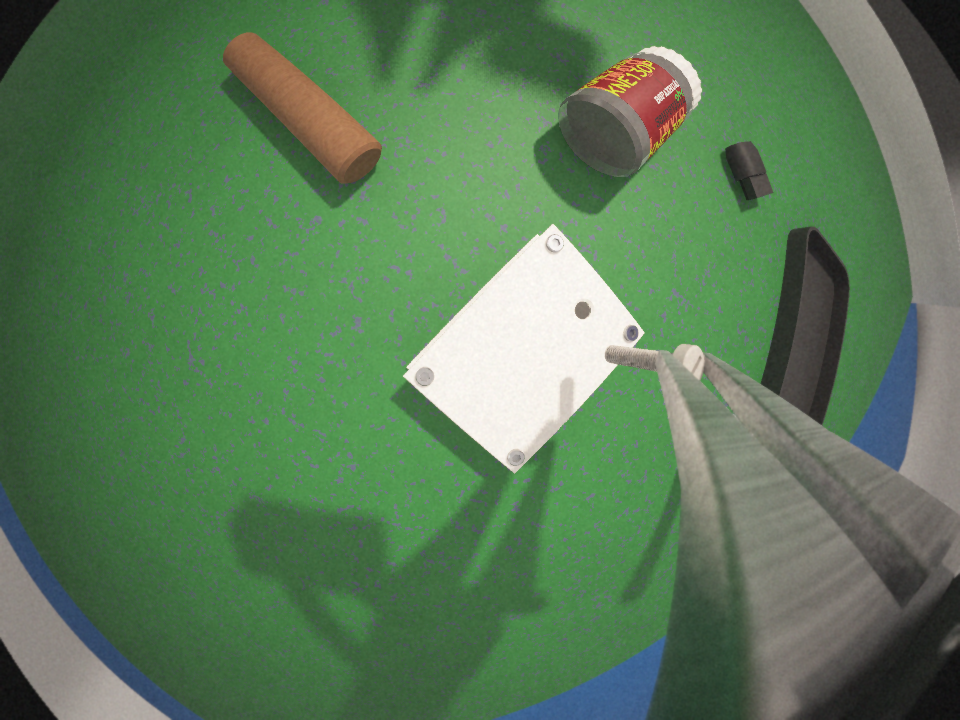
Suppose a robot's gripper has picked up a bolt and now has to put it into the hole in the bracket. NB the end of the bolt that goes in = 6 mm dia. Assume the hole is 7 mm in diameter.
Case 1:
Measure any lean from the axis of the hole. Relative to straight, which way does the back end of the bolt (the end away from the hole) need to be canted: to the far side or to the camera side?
Camera side
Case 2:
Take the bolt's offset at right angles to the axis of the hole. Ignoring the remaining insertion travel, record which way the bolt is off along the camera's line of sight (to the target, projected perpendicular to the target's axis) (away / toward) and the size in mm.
Away, 1.4 mm
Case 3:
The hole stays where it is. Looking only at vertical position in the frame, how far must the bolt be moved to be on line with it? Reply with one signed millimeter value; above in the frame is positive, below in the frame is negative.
+13.7 mm
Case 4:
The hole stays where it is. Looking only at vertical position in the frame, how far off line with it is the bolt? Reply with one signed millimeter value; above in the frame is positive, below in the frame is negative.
-13.7 mm
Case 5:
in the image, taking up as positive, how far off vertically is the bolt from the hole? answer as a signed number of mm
-13.7 mm
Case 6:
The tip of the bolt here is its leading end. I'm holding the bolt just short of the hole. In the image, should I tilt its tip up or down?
Up
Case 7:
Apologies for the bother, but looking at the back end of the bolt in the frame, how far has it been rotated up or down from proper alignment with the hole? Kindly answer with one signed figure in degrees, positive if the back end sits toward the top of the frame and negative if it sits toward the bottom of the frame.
+3°
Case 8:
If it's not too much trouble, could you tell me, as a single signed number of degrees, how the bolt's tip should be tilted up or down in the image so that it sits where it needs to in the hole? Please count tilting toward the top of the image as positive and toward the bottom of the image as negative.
+3°
